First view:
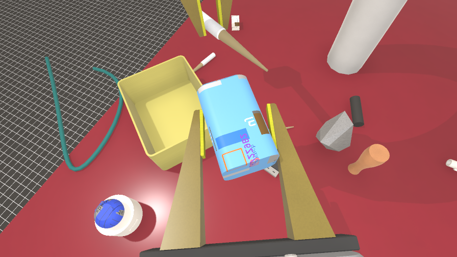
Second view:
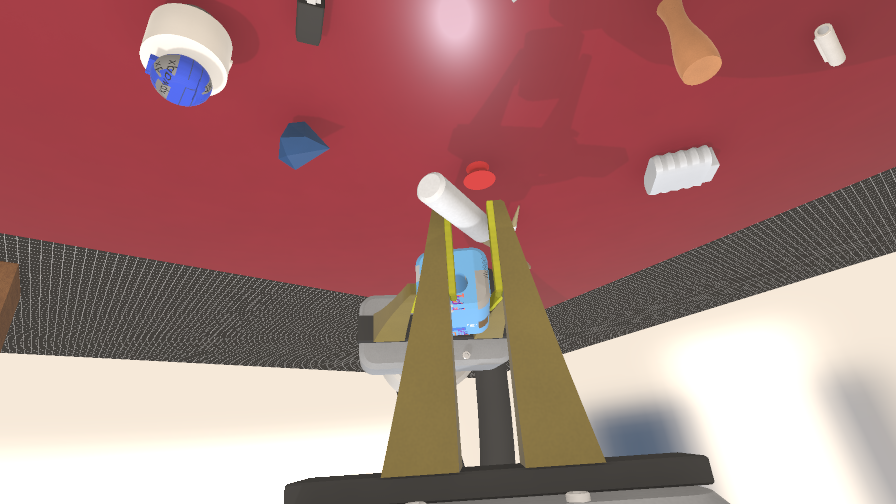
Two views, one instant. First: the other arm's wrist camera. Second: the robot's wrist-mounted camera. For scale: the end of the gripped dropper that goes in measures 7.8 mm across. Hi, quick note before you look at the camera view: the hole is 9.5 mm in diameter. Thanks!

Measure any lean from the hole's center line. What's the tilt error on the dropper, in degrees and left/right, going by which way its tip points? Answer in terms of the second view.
24.6° right
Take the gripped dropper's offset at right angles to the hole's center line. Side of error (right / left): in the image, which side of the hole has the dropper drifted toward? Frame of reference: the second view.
Right
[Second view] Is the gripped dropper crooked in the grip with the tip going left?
no
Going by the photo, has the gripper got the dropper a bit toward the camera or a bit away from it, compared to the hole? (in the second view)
A bit away from the camera, 7.5 mm.
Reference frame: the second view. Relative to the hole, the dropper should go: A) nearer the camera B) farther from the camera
A
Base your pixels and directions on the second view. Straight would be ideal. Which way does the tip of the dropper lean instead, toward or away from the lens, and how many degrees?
Away from the lens, 4.8°
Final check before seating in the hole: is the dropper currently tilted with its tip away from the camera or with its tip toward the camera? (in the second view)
It is tilted with its tip 4.8° away from the camera.
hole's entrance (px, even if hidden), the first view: [224, 87]
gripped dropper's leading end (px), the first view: [267, 70]
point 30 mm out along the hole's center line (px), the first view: [211, 52]
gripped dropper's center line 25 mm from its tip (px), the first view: [241, 50]
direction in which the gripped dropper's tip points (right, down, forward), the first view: [0.68, 0.67, -0.31]
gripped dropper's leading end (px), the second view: [529, 267]
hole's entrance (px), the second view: [456, 282]
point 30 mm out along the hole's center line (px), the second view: [452, 256]
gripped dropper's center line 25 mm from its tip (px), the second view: [506, 249]
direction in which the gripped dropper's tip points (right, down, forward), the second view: [0.48, 0.29, 0.83]
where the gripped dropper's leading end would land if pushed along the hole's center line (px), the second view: [528, 270]
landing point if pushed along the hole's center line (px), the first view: [269, 76]
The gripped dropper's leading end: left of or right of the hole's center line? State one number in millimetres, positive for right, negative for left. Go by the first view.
29.4
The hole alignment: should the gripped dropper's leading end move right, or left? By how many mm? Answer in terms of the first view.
29.4 mm left
